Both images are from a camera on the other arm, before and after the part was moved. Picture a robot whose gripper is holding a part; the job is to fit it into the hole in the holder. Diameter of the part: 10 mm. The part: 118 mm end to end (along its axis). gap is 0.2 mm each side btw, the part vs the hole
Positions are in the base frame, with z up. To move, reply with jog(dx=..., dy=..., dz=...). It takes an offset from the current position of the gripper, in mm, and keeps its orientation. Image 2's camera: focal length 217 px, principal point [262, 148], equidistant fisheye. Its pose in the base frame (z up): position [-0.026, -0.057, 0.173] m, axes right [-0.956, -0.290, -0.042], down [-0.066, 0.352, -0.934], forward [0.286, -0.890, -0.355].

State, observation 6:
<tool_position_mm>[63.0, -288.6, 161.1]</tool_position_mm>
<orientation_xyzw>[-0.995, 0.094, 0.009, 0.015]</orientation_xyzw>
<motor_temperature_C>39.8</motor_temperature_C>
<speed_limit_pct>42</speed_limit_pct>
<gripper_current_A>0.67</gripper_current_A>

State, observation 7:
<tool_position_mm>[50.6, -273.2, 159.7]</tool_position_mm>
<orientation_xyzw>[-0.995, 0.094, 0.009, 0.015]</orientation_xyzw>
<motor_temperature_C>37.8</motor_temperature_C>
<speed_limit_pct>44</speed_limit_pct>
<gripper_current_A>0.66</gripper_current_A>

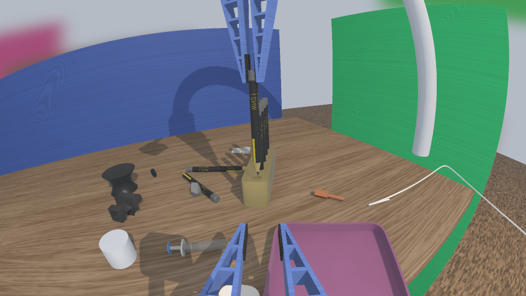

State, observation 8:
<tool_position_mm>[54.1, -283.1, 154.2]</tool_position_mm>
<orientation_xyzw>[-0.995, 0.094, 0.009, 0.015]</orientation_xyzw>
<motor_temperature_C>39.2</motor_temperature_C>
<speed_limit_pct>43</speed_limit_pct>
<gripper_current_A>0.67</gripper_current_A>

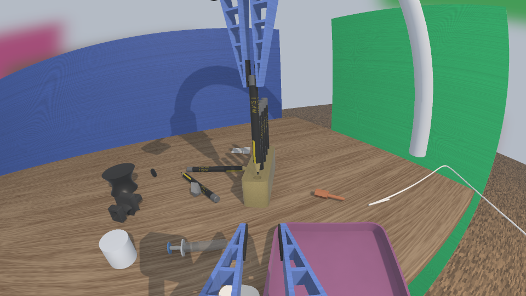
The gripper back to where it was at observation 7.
jog(dx=-3.5, dy=9.9, dz=5.5)
